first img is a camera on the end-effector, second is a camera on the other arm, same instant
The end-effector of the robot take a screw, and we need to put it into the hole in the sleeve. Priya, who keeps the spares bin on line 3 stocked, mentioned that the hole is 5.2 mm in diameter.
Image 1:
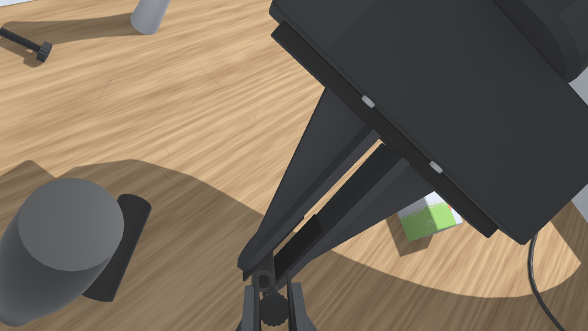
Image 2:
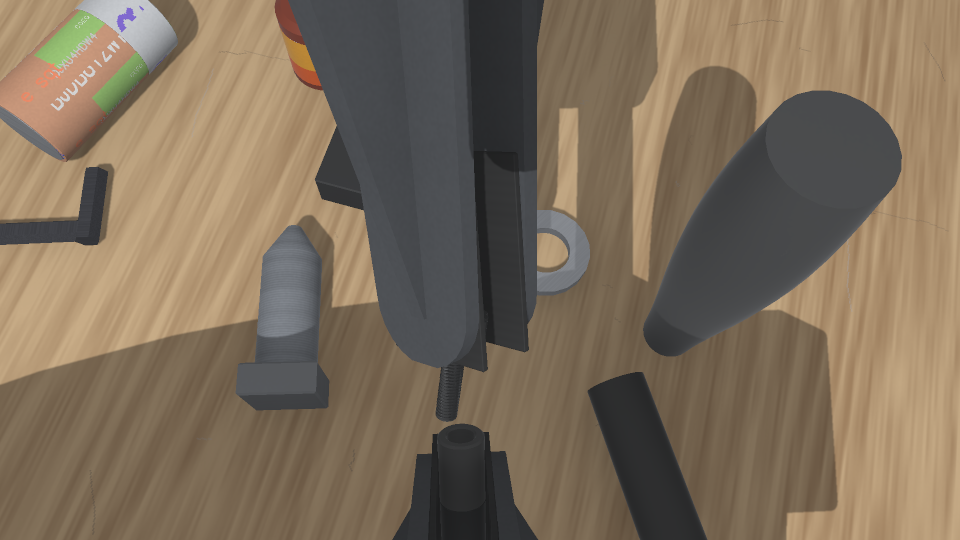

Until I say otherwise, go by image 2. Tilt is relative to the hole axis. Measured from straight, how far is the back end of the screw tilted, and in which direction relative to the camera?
7°, toward the camera
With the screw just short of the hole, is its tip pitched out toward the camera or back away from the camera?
Back away from the camera
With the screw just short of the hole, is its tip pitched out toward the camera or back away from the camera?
Back away from the camera
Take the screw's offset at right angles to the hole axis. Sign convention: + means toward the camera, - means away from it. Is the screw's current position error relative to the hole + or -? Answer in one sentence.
The error is +.
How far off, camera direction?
2.0 mm too close to the camera.
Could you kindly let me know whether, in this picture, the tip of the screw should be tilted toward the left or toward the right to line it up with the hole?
The tip should be tilted toward the right.
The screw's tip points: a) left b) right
a
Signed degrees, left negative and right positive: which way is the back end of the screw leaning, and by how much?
+8°
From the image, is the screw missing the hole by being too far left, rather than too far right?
Yes
